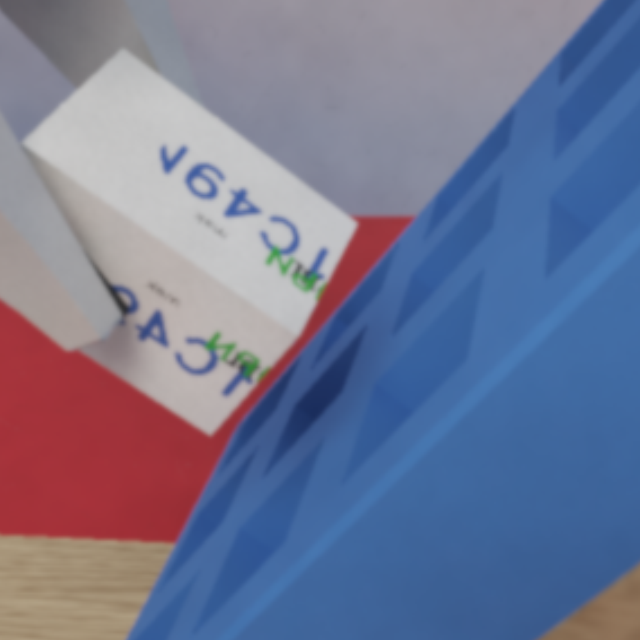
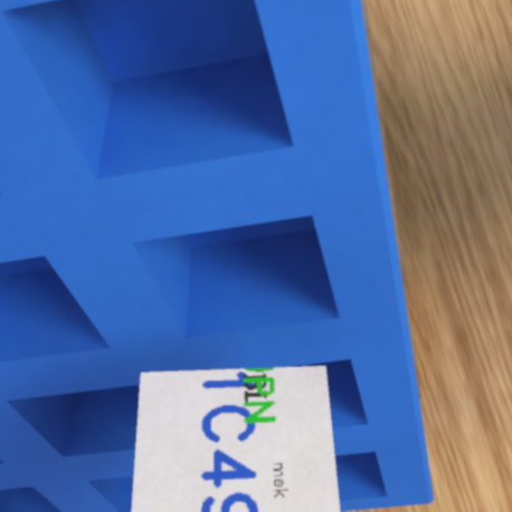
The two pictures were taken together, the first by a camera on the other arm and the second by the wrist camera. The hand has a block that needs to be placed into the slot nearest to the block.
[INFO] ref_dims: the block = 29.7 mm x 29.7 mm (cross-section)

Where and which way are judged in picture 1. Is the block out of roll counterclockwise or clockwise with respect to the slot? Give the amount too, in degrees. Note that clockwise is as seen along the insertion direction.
Clockwise, 12°
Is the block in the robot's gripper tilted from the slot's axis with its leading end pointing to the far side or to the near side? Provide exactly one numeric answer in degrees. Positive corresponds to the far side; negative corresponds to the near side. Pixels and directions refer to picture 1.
1
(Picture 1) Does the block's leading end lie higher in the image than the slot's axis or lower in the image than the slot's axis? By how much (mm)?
Lower, 7.0 mm
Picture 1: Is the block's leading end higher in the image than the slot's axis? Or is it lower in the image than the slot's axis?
Lower
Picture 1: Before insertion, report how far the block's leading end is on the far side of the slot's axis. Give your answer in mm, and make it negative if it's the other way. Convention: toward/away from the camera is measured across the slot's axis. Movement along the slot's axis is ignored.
8.1
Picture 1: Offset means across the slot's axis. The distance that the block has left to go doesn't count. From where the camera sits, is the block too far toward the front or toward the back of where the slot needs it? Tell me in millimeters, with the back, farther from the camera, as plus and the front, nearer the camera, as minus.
+8.1 mm
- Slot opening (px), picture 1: (415, 372)
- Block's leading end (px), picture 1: (284, 329)
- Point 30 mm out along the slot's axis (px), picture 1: (262, 257)
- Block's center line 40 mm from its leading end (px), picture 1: (68, 178)
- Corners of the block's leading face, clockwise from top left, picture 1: (357, 223), (298, 336), (210, 435), (273, 323)
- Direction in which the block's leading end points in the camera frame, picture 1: [0.79, 0.55, 0.26]
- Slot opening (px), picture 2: (242, 282)
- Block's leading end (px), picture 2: (236, 411)
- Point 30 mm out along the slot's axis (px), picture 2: (241, 436)
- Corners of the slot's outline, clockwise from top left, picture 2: (132, 242), (312, 215), (339, 317), (185, 337)
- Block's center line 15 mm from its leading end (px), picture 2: (238, 494)
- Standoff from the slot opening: 20.1 mm
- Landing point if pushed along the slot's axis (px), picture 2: (237, 315)
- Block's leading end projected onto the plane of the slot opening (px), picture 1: (381, 400)
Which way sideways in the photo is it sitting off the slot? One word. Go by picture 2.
left
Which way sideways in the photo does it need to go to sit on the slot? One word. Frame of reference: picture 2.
right
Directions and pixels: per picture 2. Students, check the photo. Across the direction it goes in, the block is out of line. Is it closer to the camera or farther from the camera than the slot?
Farther
